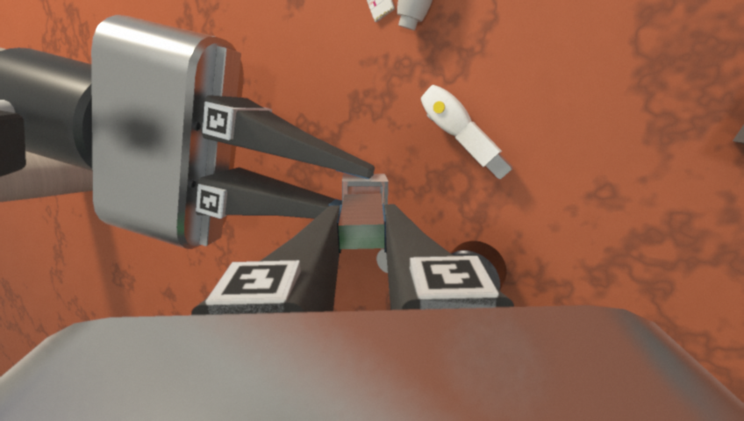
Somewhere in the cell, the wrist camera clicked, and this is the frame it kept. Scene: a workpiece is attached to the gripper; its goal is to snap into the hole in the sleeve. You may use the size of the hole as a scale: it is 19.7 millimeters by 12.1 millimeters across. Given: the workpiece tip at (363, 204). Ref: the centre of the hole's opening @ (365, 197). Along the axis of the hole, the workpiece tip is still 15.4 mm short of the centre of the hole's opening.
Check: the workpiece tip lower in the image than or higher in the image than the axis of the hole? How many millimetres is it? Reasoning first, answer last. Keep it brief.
Tip at (363, 204), hole at (365, 197)
Gap along the axis ≈ 15.4 mm
Pushed straight in, it lands at (362, 197)
Its miss has a component of 0.0 px toward the bottom of the picture
Scale that way ≈ 1.73 px/mm
Offset = 0.0 / 1.73 = 0.0 mm
Final answer: 0.0 mm
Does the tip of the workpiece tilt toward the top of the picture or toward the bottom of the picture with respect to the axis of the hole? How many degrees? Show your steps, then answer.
Tip at (363, 204)
30 mm back along its center line: (362, 228)
If it were straight, that would be at (365, 221)
The difference has a component of 7.5 px toward the bottom of the picture
At about 2.16 px/mm, that's 7.5 / 2.16 = 3.5 mm
Its tail end leans asin(3.5 / 30) = 7° that way, so its tip points toward the top of the picture
Final answer: 7° up
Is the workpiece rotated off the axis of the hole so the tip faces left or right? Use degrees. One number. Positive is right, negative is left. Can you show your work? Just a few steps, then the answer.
Tip at (363, 204)
30 mm back along its center line: (362, 228)
If it were straight, that would be at (365, 221)
The difference has a component of 3.2 px left
At about 2.27 px/mm, that's 3.2 / 2.27 = 1.4 mm
Its tail end leans asin(1.4 / 30) = 3° that way, so its tip points right
Final answer: 3
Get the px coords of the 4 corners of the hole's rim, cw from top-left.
(347, 186), (382, 186), (382, 207), (347, 207)
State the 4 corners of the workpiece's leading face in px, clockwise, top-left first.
(344, 194), (381, 193), (381, 213), (345, 214)
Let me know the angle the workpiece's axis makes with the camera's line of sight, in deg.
21
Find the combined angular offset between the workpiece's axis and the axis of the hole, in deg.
7
